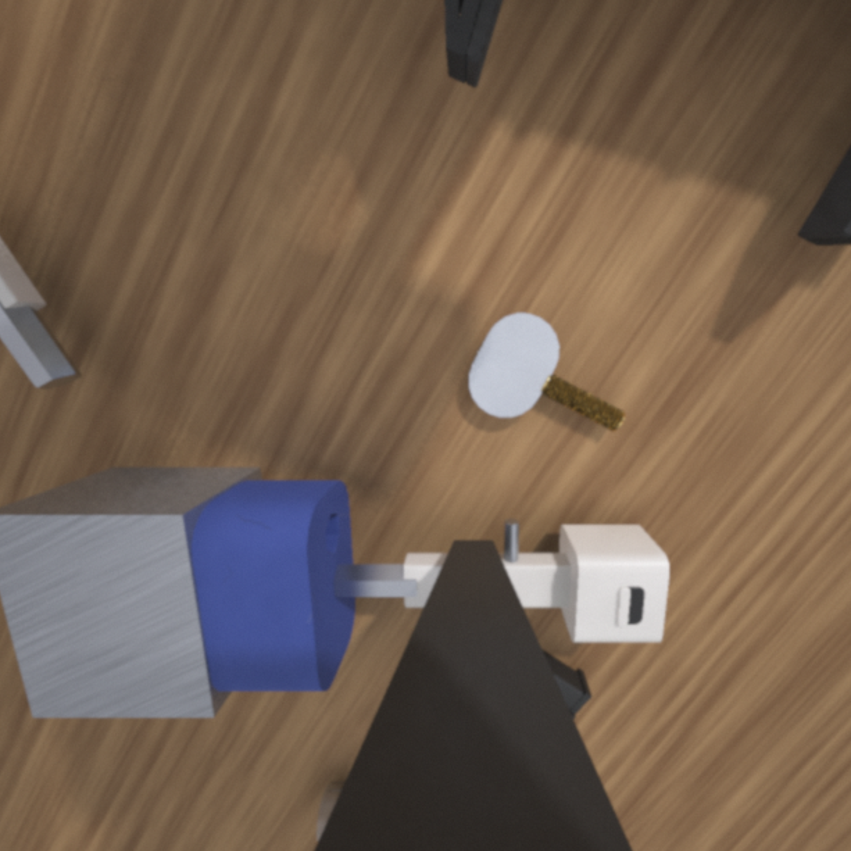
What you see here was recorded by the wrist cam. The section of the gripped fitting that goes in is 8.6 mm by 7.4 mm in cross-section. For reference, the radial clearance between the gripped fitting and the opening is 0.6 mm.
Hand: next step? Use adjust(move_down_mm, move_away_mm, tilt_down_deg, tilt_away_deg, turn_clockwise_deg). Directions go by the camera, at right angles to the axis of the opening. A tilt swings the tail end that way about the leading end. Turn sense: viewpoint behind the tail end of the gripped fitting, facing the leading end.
adjust(-10.8, -7.4, 0, 0, 0)
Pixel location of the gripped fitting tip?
(338, 580)
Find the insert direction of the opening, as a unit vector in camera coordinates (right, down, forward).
[-1.00, 0.00, 0.00]
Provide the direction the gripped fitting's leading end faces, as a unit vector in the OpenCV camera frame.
[-1.00, 0.00, 0.00]
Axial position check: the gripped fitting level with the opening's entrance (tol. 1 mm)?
yes
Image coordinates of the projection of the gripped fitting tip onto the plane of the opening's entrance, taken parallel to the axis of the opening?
(338, 580)
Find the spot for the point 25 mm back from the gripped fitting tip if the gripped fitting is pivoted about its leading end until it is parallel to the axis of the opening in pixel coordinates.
(441, 580)
